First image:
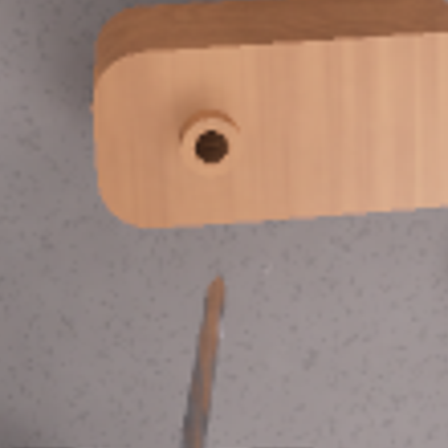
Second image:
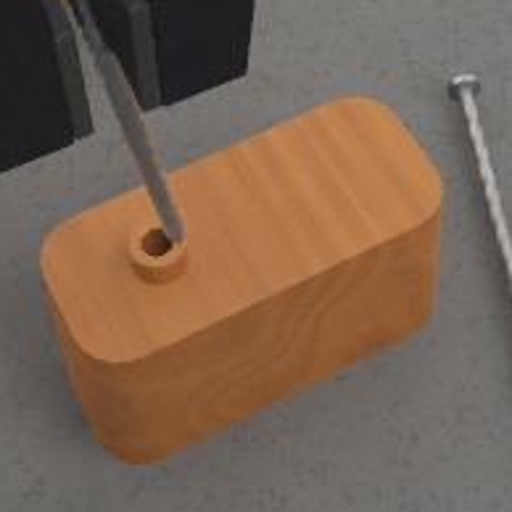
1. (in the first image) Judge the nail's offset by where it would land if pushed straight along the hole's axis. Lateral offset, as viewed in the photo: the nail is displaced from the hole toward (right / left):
Left
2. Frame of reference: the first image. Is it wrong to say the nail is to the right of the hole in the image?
Yes
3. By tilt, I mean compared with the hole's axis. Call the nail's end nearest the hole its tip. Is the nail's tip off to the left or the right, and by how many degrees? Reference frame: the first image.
The right, 9°
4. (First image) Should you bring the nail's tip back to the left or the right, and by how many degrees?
The left, 9°
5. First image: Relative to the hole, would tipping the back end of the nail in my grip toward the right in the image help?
Yes
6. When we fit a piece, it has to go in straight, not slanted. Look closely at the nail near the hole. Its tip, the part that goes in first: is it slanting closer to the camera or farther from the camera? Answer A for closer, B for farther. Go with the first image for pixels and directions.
A
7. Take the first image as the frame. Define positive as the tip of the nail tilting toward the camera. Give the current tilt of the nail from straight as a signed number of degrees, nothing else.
5
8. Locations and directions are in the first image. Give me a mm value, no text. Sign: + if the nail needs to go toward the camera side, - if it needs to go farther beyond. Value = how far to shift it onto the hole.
10.4
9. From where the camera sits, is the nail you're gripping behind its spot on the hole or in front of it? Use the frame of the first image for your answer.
Behind
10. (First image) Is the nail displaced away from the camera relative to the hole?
Yes
